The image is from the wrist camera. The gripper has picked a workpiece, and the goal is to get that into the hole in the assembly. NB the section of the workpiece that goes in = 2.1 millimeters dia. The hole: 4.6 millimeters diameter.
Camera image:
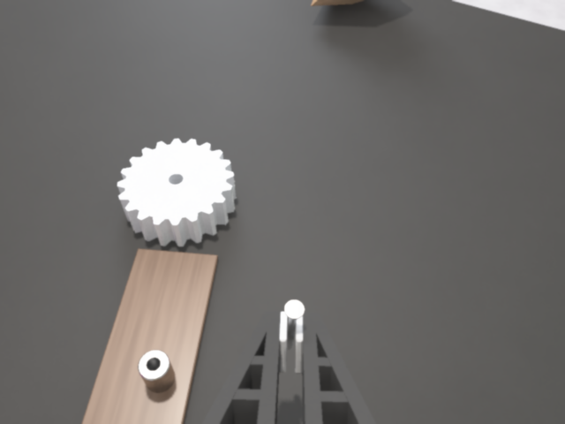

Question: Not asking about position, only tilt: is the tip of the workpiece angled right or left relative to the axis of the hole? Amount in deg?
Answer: 1° left
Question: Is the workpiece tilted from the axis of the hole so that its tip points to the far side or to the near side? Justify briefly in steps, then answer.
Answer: If it were straight, the workpiece would be seen about 24° from end-on
It's seen about 19° from end-on
Its back end leans 24 - 19 = 5° to the near side, so its tip points to the far side
Answer: Far side
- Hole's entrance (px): (153, 364)
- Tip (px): (288, 349)
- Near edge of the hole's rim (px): (154, 371)
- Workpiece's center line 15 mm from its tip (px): (291, 330)
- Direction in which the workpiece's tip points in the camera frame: [-0.03, 0.55, 0.84]
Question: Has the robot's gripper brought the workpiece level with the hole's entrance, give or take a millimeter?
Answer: No
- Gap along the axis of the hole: 6.6 mm
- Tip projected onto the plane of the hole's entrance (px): (288, 358)
